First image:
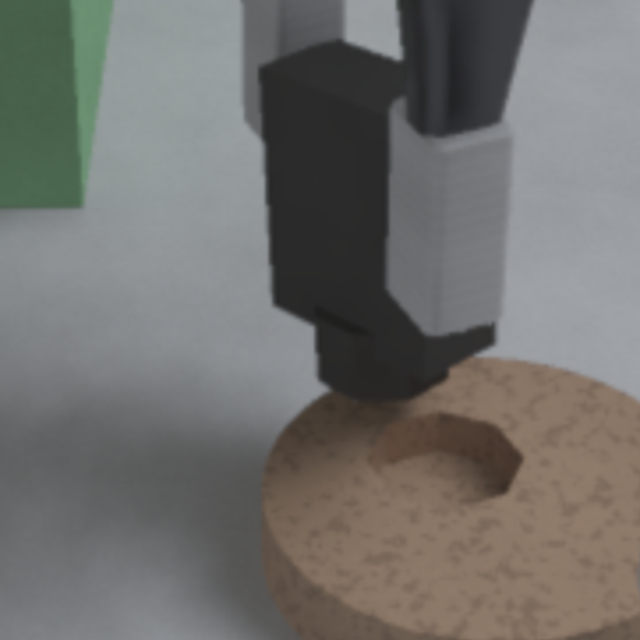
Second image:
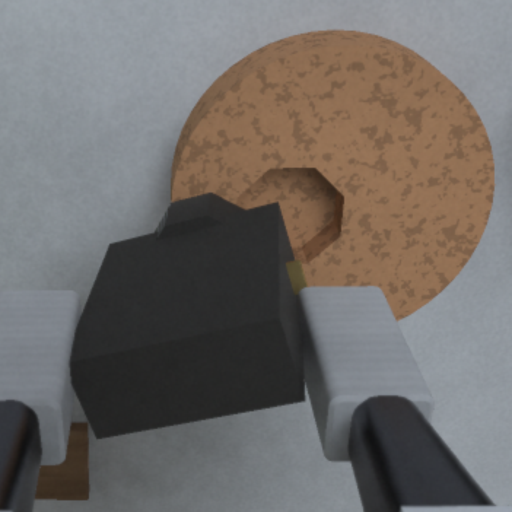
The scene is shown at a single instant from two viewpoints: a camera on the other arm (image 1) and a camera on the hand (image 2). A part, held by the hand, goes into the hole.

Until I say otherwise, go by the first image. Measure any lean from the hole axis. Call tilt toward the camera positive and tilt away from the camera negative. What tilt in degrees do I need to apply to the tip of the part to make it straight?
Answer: -6°
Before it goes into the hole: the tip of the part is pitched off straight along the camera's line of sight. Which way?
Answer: Toward the lens
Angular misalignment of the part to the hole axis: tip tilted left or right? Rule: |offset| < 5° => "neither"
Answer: neither
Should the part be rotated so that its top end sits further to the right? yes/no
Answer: yes
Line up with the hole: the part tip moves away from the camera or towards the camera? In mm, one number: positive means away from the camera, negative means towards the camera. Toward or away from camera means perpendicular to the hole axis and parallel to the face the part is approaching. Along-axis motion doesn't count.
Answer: -11
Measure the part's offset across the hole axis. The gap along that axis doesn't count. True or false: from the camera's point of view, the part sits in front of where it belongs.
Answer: False
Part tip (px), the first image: (383, 369)
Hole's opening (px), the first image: (445, 459)
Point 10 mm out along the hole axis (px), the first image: (449, 389)
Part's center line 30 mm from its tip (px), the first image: (376, 135)
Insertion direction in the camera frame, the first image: [0.04, 0.80, 0.59]
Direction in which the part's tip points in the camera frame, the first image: [0.08, 0.86, 0.50]
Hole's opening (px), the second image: (289, 217)
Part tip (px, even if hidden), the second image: (206, 238)
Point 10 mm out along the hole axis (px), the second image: (299, 246)
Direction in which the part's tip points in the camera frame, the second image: [0.12, -0.48, 0.87]
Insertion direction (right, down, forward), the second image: [0.00, -0.48, 0.88]
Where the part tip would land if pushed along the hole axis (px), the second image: (205, 227)
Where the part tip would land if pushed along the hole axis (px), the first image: (382, 397)
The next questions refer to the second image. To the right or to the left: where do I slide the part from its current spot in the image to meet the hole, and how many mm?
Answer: To the right, 13 mm
